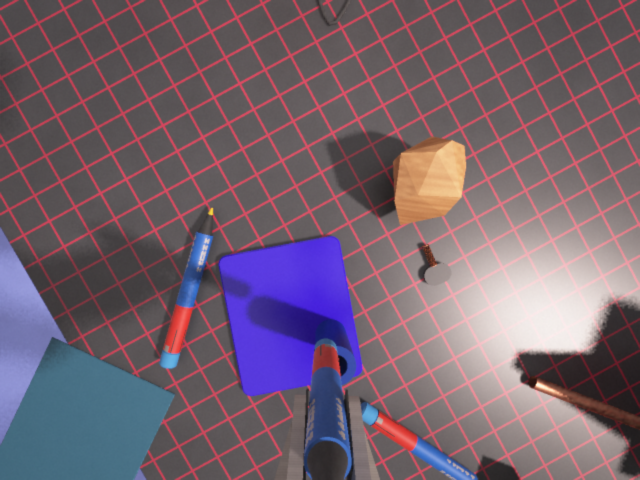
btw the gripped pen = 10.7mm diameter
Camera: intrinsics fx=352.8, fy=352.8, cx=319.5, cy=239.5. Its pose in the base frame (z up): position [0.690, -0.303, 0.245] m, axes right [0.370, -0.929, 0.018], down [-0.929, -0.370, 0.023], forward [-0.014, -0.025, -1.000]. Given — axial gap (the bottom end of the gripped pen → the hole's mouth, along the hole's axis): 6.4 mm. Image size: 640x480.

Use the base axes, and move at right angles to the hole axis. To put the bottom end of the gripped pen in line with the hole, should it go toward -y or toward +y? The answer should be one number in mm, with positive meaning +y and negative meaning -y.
-9
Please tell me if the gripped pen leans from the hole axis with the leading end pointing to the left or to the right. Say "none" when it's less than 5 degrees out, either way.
none
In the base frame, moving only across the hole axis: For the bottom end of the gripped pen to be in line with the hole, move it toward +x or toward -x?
-x
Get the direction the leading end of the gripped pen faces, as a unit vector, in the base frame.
[-0.03, -0.04, -1.00]
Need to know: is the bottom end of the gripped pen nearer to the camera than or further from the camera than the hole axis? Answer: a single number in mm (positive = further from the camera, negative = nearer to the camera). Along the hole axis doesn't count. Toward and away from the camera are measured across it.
-11
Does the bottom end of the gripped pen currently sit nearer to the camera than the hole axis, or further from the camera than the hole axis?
Nearer
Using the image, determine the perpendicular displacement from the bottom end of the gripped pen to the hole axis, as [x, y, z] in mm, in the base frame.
[-7.7, -8.9, 0.0]
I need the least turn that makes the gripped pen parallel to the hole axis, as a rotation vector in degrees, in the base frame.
[3, -2, 0]
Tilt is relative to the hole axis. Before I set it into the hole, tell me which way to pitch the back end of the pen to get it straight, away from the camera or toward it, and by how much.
Away from the camera by 2.8°
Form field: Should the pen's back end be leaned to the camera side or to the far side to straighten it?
The back end should be leaned 2.8° to the far side.
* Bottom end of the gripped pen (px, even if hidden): [325, 349]
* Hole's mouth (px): [336, 366]
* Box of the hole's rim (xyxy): [324, 354, 347, 377]
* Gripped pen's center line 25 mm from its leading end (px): [325, 367]
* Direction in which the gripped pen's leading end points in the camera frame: [0.01, 0.02, 1.00]
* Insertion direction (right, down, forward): [-0.02, -0.02, 1.00]
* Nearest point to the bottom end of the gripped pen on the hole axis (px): [337, 371]
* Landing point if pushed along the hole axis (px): [325, 345]
